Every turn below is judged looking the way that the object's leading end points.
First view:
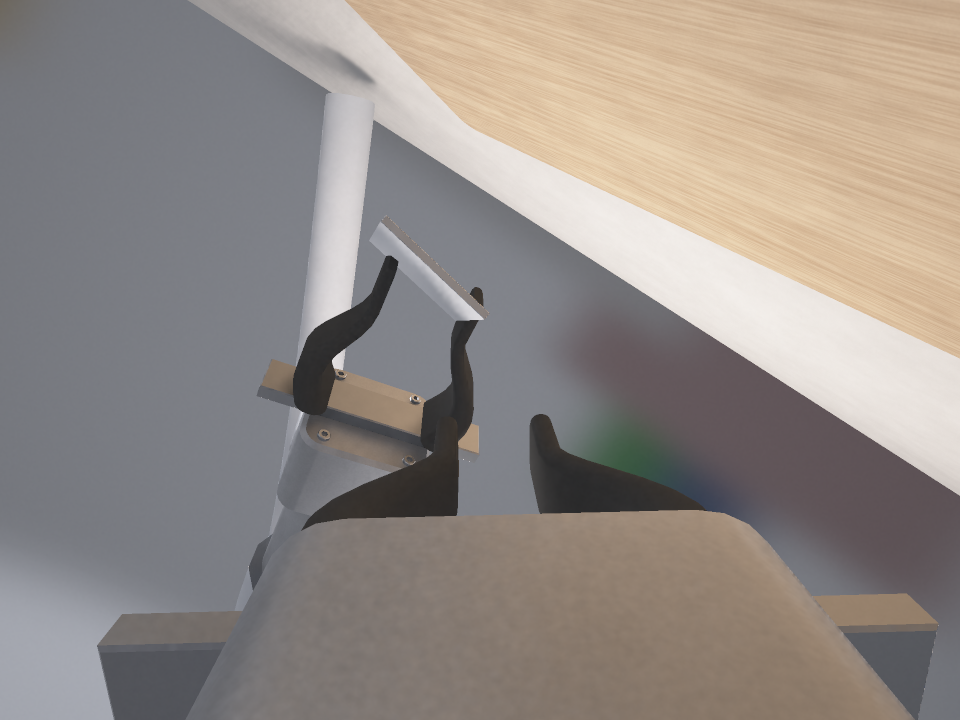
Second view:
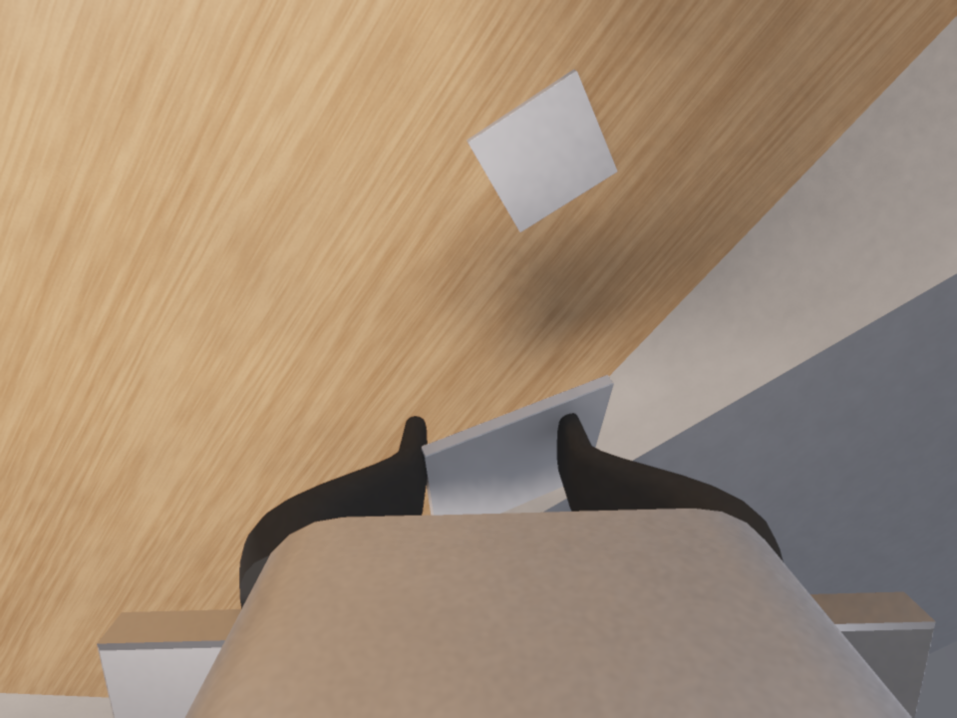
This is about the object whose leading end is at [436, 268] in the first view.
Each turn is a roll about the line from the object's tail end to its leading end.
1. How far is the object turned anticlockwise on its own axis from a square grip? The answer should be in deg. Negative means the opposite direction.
23
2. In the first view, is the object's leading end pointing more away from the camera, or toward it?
toward
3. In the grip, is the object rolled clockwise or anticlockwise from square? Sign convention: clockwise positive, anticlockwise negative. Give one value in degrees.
-23
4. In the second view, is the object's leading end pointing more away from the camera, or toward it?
away
